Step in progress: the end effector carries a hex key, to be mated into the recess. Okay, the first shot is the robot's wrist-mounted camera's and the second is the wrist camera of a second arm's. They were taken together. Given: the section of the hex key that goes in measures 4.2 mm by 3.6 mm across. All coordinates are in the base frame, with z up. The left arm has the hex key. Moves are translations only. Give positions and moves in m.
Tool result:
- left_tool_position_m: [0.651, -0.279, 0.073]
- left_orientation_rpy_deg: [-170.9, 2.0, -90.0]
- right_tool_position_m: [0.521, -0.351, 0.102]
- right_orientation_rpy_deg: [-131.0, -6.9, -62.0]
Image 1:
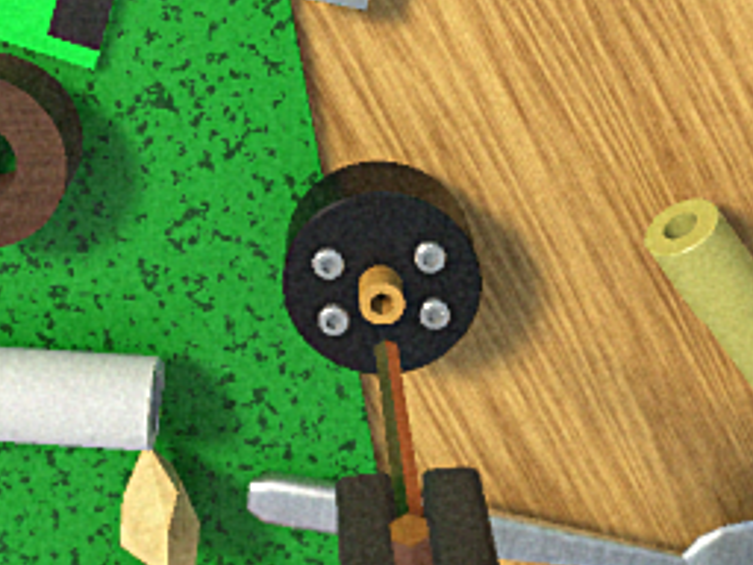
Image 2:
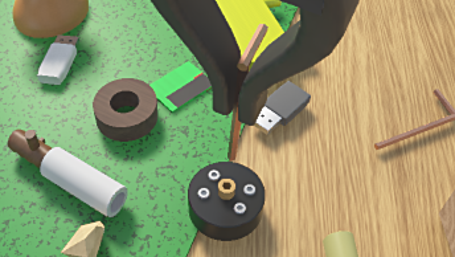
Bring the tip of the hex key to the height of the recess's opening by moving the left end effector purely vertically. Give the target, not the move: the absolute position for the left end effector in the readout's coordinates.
[0.651, -0.279, 0.054]
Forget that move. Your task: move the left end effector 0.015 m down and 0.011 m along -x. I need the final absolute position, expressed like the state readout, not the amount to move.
[0.640, -0.279, 0.058]
